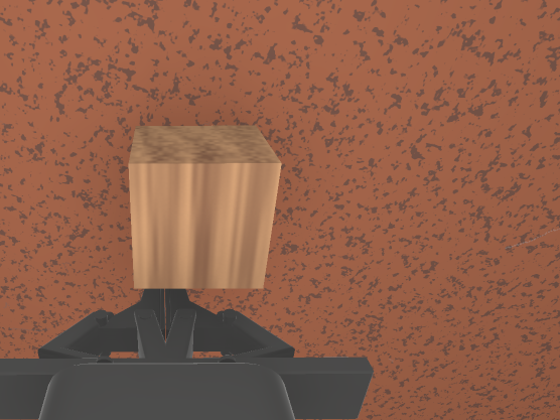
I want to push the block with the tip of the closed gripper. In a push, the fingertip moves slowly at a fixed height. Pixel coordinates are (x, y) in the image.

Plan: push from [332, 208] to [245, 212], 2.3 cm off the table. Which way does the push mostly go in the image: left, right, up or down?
left

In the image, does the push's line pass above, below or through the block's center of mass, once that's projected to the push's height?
Through it

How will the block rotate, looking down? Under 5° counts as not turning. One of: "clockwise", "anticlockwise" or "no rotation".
no rotation
